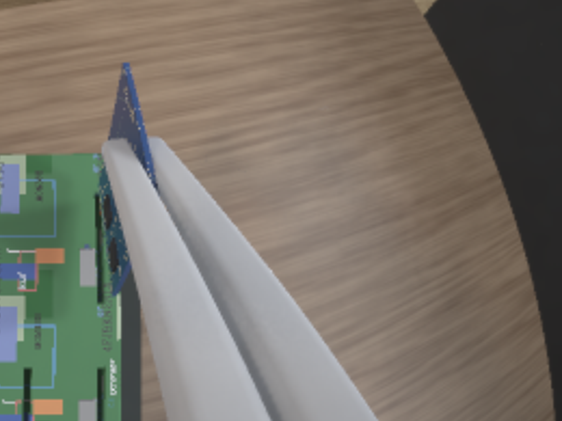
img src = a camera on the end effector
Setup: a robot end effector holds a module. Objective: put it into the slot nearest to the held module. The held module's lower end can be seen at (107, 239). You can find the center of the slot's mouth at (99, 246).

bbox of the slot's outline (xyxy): [94, 192, 104, 303]
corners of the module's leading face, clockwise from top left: (97, 187), (102, 187), (116, 296), (111, 296)
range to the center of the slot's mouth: 17.5 cm
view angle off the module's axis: 25°
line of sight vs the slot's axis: 14°
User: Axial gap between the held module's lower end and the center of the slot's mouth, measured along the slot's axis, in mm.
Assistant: Can't tell exactly from nearly end-on: probably 4 to 22 mm. A look from the side would settle it.
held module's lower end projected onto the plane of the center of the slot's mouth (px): (102, 247)
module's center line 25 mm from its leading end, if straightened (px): (119, 218)
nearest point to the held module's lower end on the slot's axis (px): (103, 239)
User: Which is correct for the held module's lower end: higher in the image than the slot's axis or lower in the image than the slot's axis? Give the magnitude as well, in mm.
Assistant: lower, 0.2 mm
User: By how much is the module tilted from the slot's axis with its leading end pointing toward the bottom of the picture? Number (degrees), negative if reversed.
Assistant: 10
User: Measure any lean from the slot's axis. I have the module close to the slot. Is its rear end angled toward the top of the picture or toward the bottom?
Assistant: Top
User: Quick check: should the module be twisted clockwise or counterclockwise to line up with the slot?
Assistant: clockwise
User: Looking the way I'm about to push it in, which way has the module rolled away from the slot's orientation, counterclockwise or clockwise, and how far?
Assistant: Counterclockwise, 3°.
